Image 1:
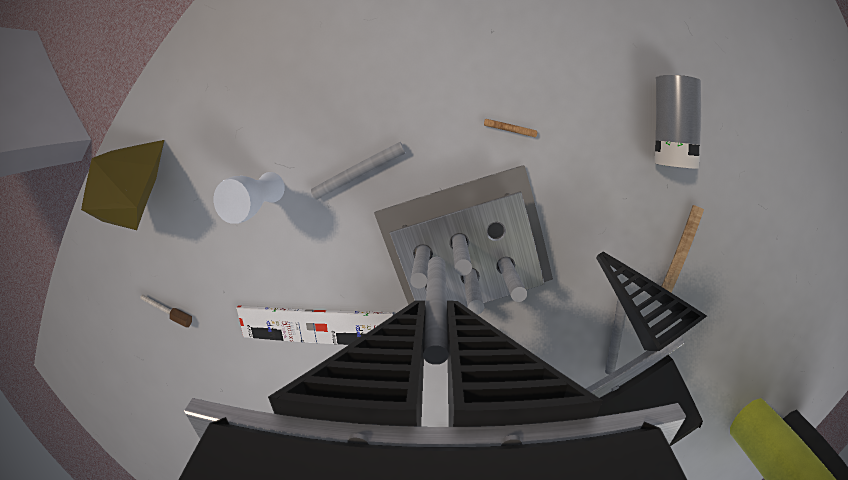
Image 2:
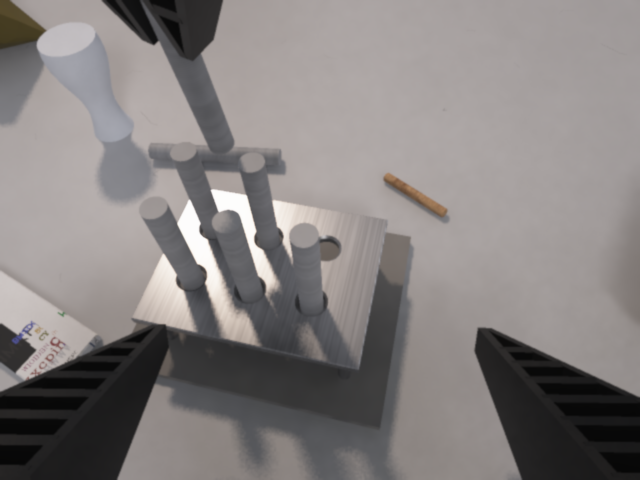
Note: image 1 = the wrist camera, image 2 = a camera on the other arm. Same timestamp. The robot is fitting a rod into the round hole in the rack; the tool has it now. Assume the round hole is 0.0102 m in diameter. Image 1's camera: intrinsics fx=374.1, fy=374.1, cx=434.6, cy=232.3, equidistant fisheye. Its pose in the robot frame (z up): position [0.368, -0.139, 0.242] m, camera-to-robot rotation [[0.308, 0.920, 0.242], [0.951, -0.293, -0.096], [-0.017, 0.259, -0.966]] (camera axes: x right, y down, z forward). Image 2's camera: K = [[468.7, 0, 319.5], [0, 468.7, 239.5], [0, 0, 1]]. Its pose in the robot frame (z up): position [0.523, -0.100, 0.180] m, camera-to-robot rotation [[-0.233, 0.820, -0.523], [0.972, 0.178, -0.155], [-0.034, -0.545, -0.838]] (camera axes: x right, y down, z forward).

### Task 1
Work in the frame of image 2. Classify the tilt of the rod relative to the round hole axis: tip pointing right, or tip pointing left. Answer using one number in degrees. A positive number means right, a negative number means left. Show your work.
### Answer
Tip at (221, 143)
30 mm back along its center line: (190, 71)
If it were straight, that would be at (198, 63)
The difference has a component of 7.8 px left
At about 3.81 px/mm, that's 7.8 / 3.81 = 2.0 mm
Its tail end leans asin(2.0 / 30) = 4° that way, so its tip points right
Answer: 4

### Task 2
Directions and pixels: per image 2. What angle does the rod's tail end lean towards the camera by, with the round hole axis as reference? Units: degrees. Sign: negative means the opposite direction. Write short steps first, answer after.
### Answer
If it were straight, the rod would be seen about 46° from end-on
It's seen about 42° from end-on
Its tail end leans 46 - 42 = 4° towards the camera, so its tip points away from the camera
Answer: 4

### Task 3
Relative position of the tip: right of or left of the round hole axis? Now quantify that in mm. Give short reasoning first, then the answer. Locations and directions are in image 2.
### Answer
Tip at (221, 143), round hole at (326, 248)
Gap along the axis ≈ 42.7 mm
Pushed straight in, it lands at (244, 221)
Its miss has a component of 75.8 px left
Scale that way ≈ 2.58 px/mm
Offset = 75.8 / 2.58 = 29.4 mm
Answer: Left, 29.4 mm

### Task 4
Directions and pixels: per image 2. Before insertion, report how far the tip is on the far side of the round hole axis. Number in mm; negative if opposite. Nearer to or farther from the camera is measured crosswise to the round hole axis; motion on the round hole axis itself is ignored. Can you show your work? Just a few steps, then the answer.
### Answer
Image 2: tip at (221, 143), round hole at (326, 248)
Image 1: tip at (436, 264), round hole at (496, 231)
Let g be the gap along the axis, d the offset away from image 2's camera, and s the offset to the right in image 2
s ≈ -29.4 mm
In image 2 it looks 34.9 mm out along the axis: 0.53 g + 0.84 d + 0.13 s = 34.9
In image 1 it looks 0.3 mm out along the axis: 0.29 g - 0.94 d - 0.2 s = 0.3
Solving: g = 42.7 mm, d = 19.1 mm
Answer: 19.1
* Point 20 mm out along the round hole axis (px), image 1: (501, 240)
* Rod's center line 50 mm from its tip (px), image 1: (436, 324)
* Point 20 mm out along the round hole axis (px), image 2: (324, 217)
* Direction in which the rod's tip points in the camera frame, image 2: [0.08, 0.46, 0.89]
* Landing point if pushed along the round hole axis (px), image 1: (437, 239)
